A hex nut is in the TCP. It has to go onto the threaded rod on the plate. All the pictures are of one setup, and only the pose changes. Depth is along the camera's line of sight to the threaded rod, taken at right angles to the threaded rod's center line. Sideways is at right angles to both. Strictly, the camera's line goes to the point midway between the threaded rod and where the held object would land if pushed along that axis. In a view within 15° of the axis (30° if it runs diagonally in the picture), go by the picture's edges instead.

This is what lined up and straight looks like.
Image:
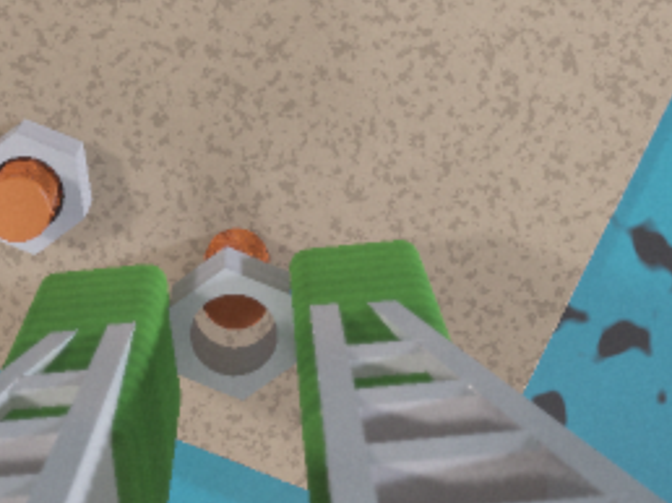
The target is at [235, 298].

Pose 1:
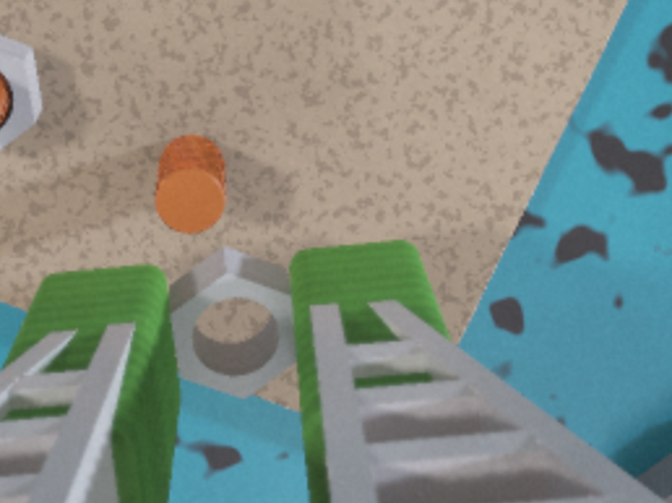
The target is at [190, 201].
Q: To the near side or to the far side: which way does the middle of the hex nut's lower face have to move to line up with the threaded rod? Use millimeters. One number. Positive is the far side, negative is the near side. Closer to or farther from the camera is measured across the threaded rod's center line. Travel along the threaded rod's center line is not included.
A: -8
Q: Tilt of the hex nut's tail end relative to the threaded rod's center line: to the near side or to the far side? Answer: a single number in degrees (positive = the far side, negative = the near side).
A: 3
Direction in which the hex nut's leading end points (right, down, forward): [-0.07, -0.26, 0.96]

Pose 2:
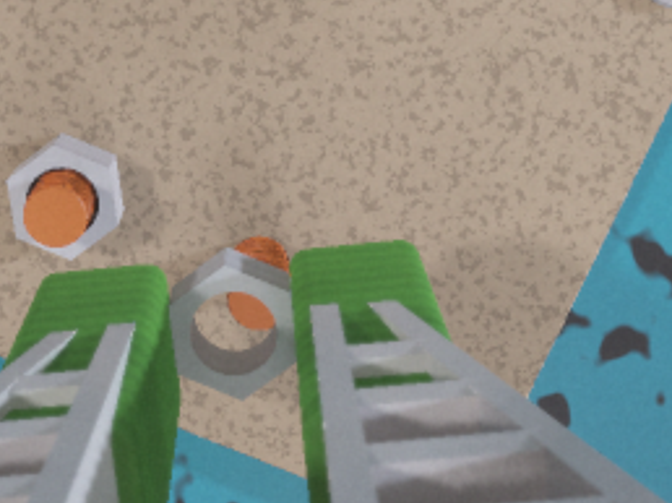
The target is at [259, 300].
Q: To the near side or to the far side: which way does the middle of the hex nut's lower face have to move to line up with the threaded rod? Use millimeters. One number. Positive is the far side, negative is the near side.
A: 3
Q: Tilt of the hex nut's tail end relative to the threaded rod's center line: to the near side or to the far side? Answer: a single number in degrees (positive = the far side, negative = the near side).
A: -2
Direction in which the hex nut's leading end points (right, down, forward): [0.02, -0.12, 0.99]

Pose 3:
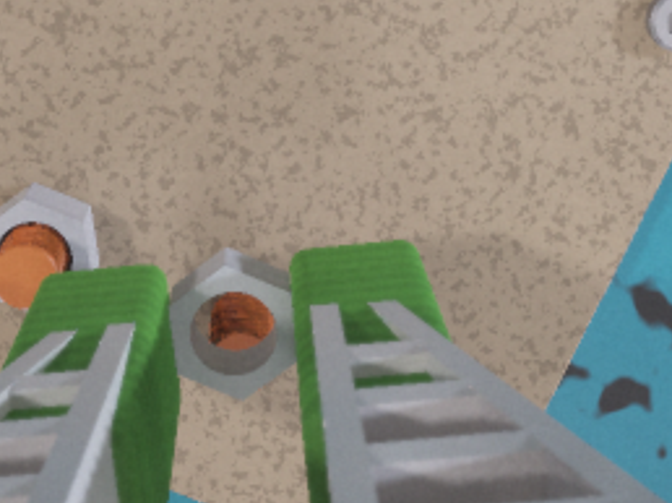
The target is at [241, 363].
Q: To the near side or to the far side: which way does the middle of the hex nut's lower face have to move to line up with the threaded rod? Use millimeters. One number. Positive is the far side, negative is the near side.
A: 6
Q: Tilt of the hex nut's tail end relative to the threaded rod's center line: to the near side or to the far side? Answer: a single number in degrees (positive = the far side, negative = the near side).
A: -3
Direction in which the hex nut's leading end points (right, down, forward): [0.02, -0.13, 0.99]

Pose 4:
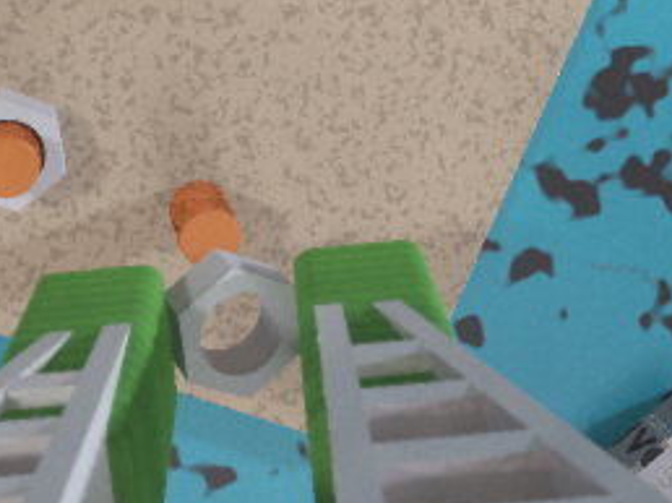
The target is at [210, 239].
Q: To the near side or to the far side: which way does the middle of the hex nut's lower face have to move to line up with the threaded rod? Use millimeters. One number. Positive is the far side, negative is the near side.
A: -1
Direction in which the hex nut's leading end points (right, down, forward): [-0.32, -0.15, 0.93]

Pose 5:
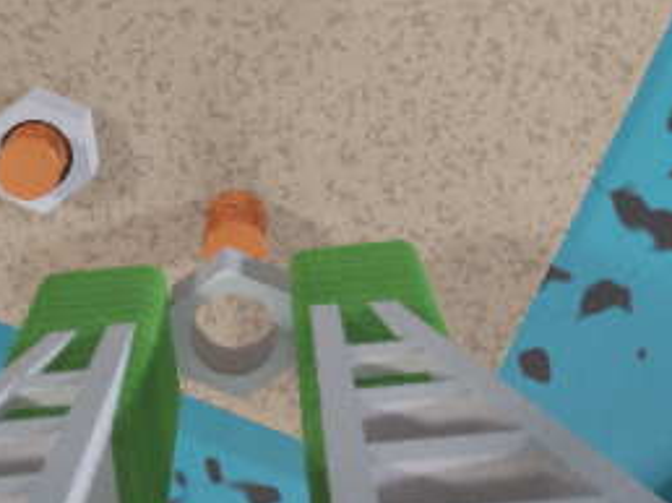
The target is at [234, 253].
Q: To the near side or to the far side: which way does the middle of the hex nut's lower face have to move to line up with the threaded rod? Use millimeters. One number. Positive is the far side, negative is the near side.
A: -2
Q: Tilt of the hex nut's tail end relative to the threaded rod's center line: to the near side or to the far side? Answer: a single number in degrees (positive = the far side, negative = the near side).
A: 0
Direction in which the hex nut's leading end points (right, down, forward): [0.01, -0.18, 0.98]

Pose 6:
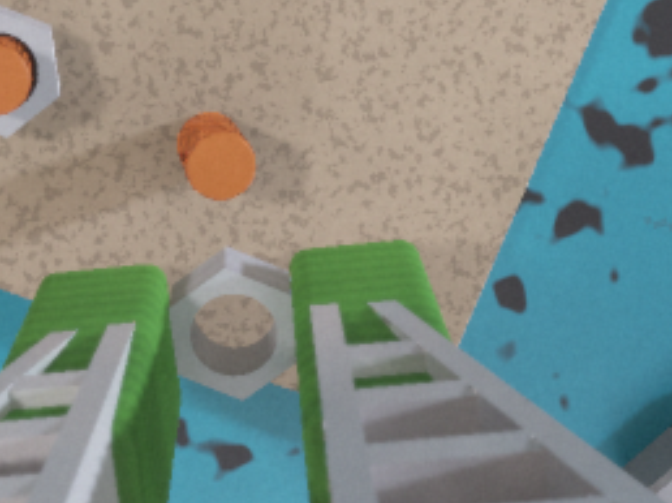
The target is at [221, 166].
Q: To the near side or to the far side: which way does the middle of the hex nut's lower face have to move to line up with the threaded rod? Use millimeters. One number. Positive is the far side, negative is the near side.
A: -11
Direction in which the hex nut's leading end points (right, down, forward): [0.01, -0.18, 0.98]

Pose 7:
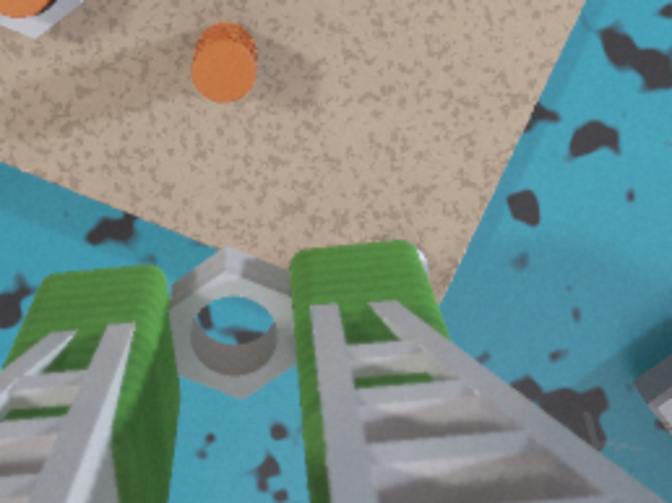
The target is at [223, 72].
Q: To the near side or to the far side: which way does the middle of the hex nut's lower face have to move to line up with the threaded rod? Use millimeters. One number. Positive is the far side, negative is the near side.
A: -17
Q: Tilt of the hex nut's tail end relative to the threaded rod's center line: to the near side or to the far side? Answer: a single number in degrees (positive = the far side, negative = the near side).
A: 3
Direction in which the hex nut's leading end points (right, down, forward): [0.02, -0.23, 0.97]
